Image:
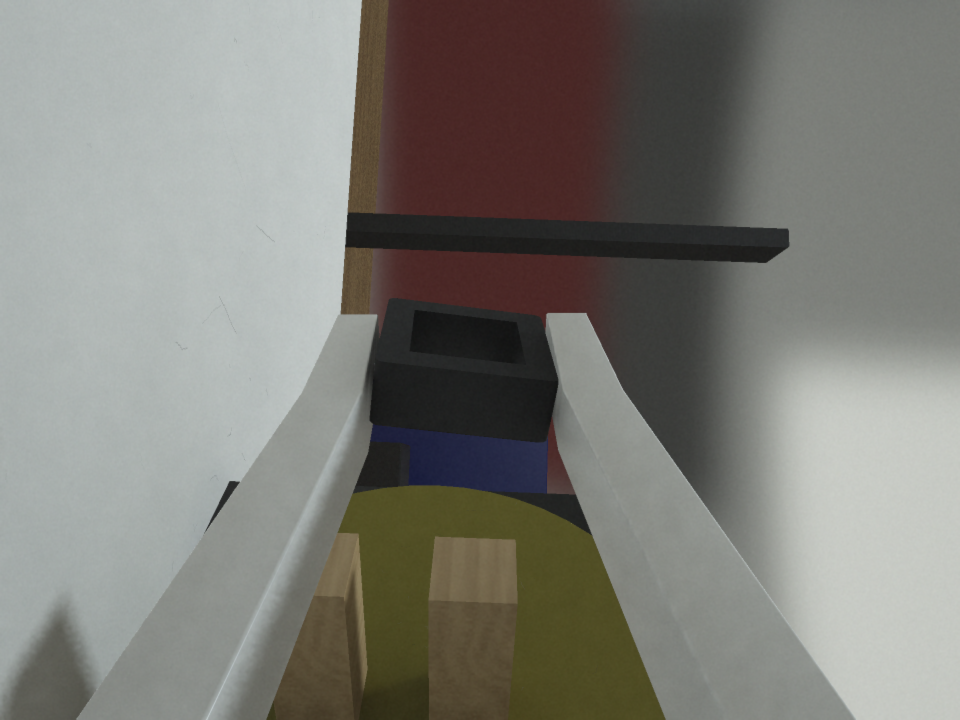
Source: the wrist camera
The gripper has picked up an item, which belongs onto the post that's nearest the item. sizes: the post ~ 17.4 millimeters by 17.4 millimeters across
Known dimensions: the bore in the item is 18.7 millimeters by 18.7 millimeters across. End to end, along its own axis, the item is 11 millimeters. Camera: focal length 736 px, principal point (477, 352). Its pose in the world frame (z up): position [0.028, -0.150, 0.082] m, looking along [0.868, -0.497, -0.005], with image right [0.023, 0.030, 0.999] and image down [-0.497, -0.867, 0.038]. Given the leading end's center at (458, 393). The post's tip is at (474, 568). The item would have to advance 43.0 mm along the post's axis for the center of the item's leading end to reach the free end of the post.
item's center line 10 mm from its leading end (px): (466, 341)
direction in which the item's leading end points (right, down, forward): [-0.14, 0.91, 0.39]
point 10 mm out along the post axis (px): (475, 532)
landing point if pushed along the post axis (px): (454, 570)
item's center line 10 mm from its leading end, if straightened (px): (459, 344)
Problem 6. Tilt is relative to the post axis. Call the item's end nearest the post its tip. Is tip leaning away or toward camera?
toward
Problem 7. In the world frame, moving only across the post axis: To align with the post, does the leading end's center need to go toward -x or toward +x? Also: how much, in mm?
+x, 1 mm
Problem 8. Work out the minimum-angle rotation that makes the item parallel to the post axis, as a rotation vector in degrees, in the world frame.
[-6, 0, 6]
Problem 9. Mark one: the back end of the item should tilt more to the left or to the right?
left
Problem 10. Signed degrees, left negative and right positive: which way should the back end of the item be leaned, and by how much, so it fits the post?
-6°
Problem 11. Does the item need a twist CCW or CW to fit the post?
It needs a 3° twist CW.
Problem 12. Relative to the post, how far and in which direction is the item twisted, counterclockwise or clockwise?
It's twisted 3° counterclockwise.
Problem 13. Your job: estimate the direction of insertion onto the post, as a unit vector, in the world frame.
[0.00, -1.00, 0.00]
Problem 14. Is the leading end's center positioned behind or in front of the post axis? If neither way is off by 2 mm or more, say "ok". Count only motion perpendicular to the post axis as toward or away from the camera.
ok
